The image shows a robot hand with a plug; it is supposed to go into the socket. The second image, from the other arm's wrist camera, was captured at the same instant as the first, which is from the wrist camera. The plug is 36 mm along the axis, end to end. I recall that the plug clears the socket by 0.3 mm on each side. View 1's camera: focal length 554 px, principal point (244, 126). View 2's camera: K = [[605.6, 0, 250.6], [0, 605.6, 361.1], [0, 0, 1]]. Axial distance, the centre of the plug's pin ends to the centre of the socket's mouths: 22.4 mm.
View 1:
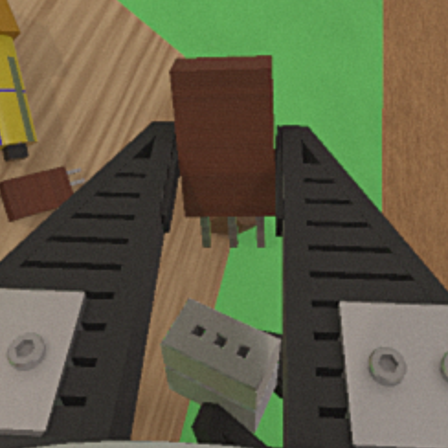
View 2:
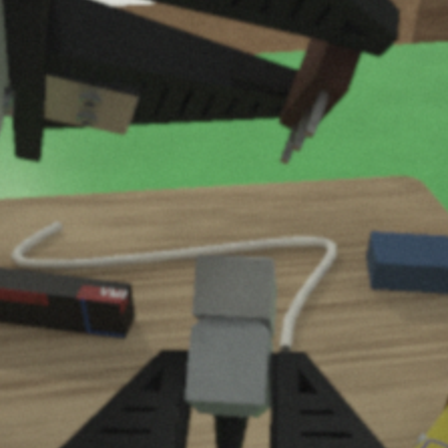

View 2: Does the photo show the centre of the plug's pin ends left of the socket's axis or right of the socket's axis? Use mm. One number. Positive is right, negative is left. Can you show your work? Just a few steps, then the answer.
Tip at (296, 148), socket at (241, 273)
Gap along the axis ≈ 22.4 mm
Pushed straight in, it lands at (288, 276)
Its miss has a component of 47.2 px right
Scale that way ≈ 5.93 px/mm
Offset = 47.2 / 5.93 = 8.0 mm
Final answer: 8.0

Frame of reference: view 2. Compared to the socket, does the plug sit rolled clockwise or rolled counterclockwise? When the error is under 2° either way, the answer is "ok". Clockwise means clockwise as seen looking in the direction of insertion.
counterclockwise

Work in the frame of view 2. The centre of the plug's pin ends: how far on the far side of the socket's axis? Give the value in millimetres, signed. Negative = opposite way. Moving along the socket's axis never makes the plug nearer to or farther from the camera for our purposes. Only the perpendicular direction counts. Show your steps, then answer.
View 2: tip at (296, 148), socket at (241, 273)
View 1: tip at (234, 245), socket at (220, 340)
Let g be the gap along the axis, d the offset away from view 2's camera, and s the offset to the right in view 2
s ≈ 8.0 mm
In view 2 it looks 21.8 mm out along the axis: 0.97 g - 0.23 d + 0.01 s = 21.8
In view 1 it looks 3.4 mm across the axis (right is positive): -0.89 d + 0.45 s = 3.4
Solving: g = 22.4 mm, d = 0.2 mm
Final answer: 0.2

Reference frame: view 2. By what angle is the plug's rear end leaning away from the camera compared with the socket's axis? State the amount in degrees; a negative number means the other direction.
10

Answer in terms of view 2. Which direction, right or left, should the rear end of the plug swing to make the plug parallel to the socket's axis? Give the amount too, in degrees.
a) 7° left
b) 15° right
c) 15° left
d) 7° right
c

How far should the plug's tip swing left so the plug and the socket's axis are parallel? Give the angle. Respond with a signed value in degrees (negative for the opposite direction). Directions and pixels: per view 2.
-15
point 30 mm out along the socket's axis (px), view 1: (216, 255)
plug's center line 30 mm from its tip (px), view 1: (224, 96)
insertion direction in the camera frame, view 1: [-0.01, 0.74, 0.67]
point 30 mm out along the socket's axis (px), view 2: (252, 103)
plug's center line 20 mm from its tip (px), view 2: (329, 56)
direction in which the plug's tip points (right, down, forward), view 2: [-0.32, 0.91, -0.25]
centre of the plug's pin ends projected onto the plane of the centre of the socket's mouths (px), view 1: (234, 307)
